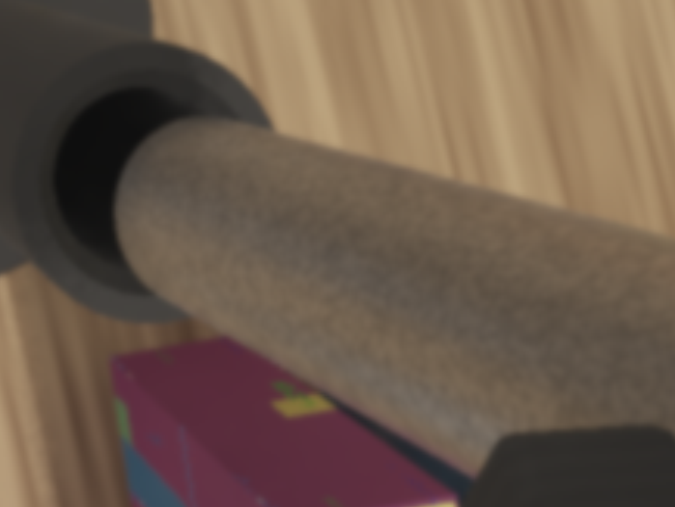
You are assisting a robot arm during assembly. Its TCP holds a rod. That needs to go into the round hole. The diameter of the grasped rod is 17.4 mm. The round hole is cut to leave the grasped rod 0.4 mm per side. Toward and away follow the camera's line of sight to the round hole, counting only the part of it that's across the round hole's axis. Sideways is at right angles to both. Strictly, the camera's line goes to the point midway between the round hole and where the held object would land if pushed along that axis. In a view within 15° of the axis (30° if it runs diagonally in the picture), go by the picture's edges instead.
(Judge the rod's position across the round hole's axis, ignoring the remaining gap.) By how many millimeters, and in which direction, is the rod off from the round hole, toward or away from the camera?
1.5 mm away from the camera
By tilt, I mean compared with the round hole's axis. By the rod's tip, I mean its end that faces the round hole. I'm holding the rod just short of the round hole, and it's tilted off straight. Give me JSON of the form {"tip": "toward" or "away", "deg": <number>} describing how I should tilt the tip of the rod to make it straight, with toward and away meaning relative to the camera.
{"tip": "away", "deg": 2}
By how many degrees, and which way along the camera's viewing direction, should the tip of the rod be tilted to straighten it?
2° away from the camera
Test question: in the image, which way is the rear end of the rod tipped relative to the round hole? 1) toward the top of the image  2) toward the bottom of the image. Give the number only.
1
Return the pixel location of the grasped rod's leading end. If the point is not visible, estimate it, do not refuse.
[198, 209]
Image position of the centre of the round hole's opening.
[149, 182]
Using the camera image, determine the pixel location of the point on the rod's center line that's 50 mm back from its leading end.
[614, 380]
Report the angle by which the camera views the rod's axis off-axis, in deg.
28°
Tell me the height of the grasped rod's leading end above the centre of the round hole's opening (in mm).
8.4 mm
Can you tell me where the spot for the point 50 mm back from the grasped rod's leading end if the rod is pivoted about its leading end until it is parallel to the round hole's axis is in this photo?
[567, 415]
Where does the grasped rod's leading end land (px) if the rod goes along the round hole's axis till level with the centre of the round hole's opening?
[162, 189]
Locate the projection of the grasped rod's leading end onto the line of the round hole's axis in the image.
[184, 201]
